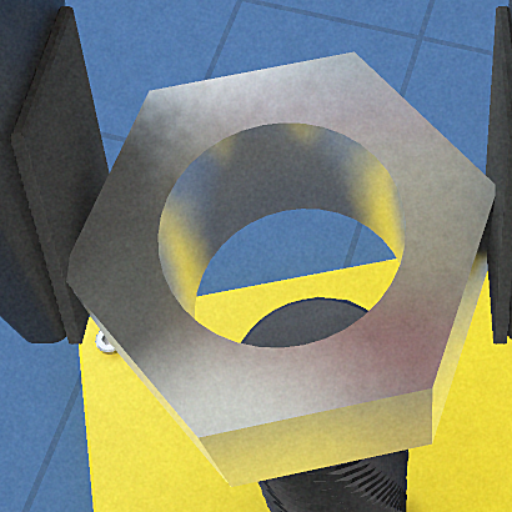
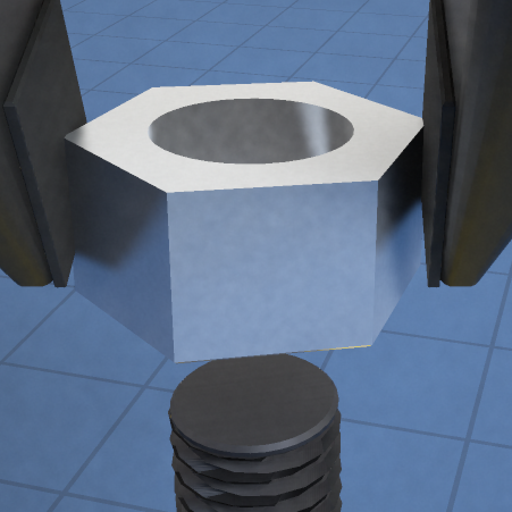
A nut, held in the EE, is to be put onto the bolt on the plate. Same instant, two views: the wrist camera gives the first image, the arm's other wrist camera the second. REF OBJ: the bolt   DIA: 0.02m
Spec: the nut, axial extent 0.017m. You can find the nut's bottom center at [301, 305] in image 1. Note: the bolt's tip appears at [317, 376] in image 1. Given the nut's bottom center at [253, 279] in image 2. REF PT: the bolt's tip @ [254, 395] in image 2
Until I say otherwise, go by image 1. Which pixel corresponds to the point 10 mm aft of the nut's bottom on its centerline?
[290, 263]
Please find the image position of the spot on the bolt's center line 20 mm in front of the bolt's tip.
[304, 300]
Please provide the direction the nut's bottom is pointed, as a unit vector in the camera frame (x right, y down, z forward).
[0.02, 0.43, 0.90]
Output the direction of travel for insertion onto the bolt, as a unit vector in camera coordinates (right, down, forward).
[0.00, 0.47, 0.88]
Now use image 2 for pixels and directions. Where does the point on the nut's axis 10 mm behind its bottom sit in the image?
[252, 192]
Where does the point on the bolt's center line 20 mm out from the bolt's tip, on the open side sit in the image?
[247, 239]
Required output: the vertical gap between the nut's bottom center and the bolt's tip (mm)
15.9
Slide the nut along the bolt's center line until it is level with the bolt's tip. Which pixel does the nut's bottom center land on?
[258, 402]
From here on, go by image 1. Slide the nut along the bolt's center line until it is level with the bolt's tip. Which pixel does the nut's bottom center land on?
[312, 365]
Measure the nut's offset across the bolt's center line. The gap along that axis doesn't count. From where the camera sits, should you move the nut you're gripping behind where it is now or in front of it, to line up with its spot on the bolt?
In front
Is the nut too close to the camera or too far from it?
Too far
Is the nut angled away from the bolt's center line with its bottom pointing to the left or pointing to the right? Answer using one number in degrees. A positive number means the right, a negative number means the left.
2
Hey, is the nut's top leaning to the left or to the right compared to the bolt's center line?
Left
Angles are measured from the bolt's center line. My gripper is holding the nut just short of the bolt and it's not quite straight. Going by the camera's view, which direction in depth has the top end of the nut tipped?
Toward the camera
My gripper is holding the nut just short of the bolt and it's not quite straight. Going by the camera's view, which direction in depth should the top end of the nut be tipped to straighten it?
Away from the camera
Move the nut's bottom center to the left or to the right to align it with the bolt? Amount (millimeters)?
0.3 mm right
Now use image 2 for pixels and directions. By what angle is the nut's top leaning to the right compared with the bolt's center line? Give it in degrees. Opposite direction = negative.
1
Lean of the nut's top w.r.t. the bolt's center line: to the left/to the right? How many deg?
1° right
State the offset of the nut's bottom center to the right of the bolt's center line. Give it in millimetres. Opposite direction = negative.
0.4
